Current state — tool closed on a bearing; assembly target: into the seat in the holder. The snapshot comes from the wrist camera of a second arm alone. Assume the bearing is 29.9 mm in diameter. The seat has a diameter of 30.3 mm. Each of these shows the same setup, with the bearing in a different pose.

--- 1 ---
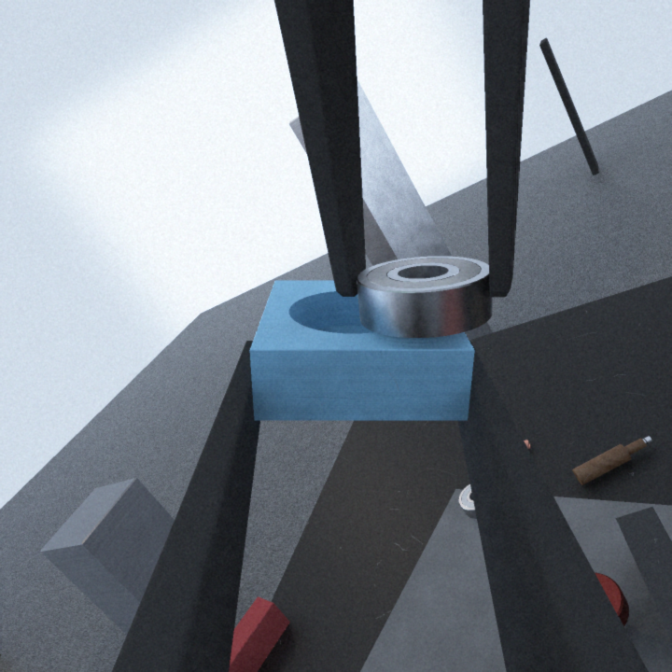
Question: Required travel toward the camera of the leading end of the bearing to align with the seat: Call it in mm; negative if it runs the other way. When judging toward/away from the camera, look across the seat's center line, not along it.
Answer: -6.1
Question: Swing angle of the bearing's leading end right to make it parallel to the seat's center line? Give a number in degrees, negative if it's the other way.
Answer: -6

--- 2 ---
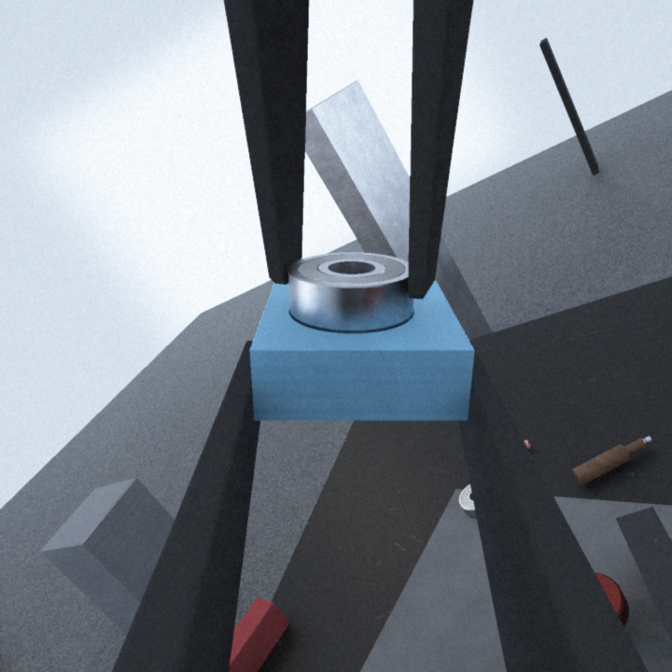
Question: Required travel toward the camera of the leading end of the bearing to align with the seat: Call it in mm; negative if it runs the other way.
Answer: 0.0
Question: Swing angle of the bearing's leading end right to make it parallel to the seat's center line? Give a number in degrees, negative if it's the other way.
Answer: 0

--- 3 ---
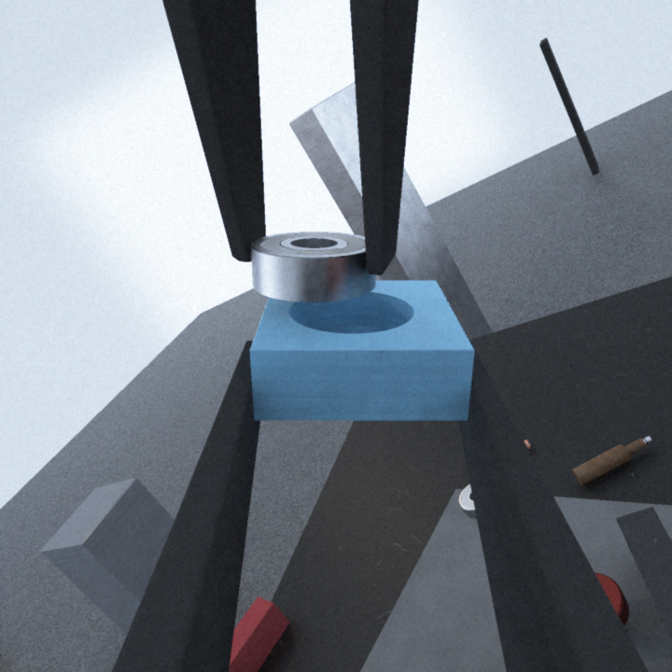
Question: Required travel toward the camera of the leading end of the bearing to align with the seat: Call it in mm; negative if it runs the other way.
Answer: 3.1
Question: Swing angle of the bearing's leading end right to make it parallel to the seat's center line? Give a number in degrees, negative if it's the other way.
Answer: 0

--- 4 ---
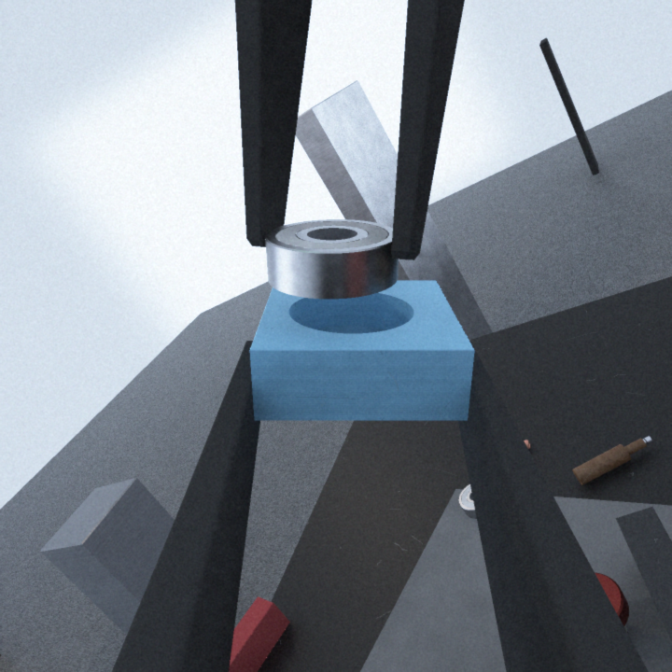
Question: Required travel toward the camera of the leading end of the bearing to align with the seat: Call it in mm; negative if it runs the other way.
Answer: -3.6
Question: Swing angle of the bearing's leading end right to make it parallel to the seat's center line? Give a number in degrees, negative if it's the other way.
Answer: -1

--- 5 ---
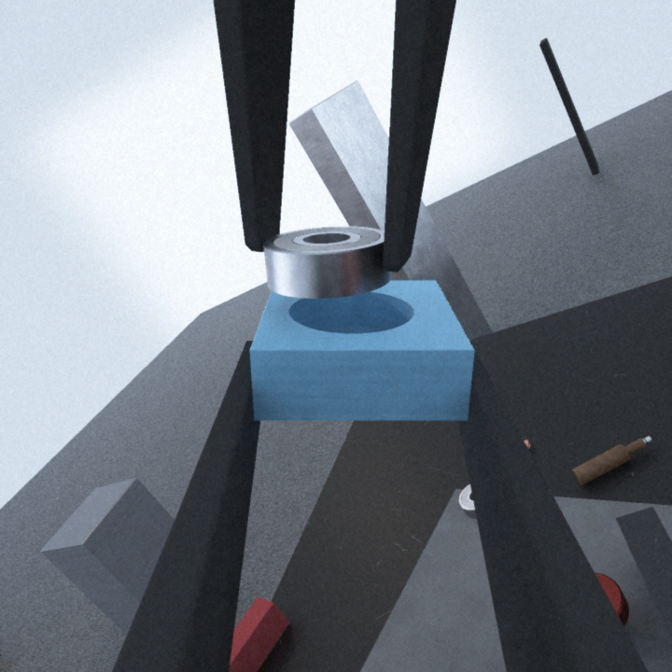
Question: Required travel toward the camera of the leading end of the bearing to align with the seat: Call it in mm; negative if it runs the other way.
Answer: 2.0
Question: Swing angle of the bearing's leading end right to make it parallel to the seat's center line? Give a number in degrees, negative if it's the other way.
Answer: -3

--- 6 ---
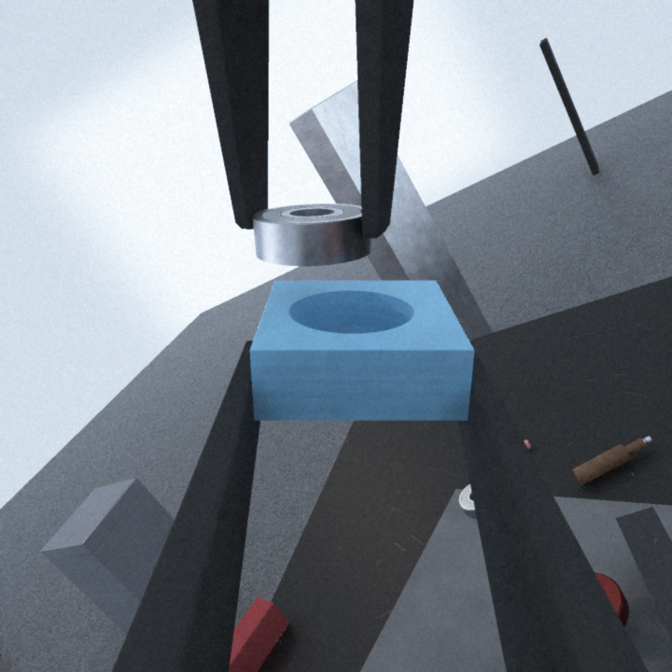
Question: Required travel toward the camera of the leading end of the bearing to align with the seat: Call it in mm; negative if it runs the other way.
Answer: 13.9
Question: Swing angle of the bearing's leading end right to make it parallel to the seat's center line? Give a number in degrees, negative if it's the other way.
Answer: -2

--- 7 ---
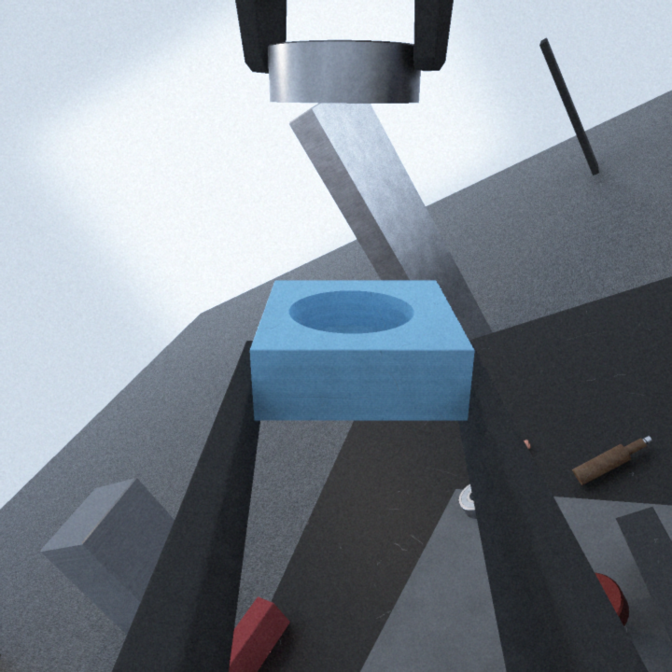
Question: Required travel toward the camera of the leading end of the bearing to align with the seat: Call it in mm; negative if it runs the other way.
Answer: -6.2
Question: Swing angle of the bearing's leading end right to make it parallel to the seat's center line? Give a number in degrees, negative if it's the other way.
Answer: 0

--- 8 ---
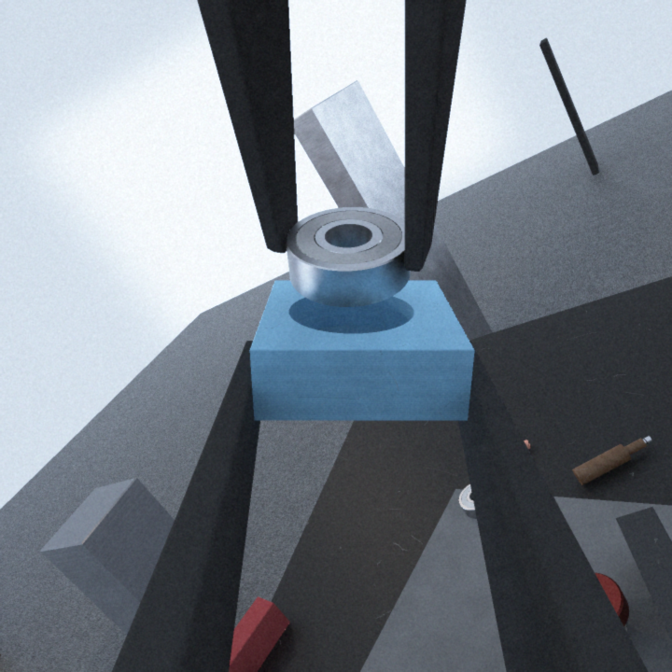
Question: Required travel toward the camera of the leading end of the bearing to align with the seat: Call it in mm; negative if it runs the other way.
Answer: 5.9
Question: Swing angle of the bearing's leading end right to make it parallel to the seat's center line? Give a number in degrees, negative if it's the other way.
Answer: -2
